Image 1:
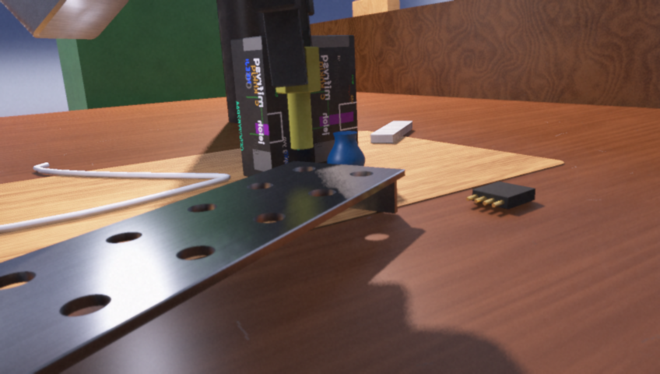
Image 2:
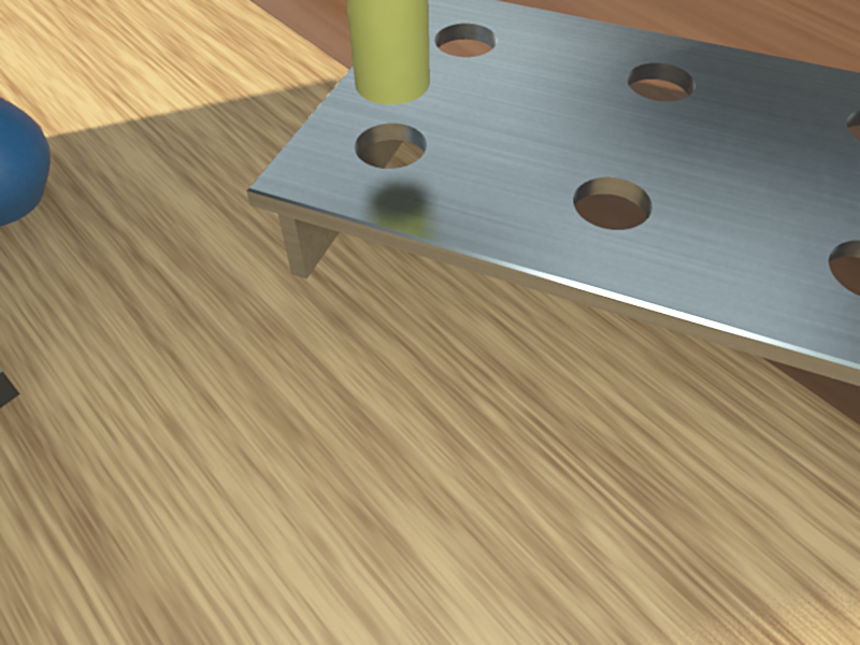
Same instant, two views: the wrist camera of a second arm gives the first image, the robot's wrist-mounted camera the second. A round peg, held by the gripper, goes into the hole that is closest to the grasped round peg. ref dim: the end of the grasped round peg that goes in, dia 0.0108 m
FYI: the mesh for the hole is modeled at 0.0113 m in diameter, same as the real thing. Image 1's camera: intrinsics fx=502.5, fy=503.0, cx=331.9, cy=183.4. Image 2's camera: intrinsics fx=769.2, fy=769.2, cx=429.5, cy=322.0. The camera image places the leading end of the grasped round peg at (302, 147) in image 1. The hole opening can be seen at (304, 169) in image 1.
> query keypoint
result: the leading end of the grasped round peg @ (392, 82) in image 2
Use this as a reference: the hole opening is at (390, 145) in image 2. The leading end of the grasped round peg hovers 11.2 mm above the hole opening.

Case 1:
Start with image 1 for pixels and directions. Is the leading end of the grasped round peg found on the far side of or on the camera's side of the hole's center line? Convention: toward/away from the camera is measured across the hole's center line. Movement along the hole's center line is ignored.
camera's side
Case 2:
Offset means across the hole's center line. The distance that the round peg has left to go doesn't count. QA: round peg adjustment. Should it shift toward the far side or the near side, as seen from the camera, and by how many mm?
Far side, 0.9 mm
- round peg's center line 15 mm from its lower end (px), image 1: (300, 116)
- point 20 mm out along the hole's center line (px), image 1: (301, 129)
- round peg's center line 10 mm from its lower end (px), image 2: (388, 17)
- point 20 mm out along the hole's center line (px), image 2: (382, 26)
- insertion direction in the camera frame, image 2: [0.01, 0.63, 0.78]
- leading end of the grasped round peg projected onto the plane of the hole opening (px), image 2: (396, 145)
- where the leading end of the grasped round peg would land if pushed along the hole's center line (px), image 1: (303, 169)
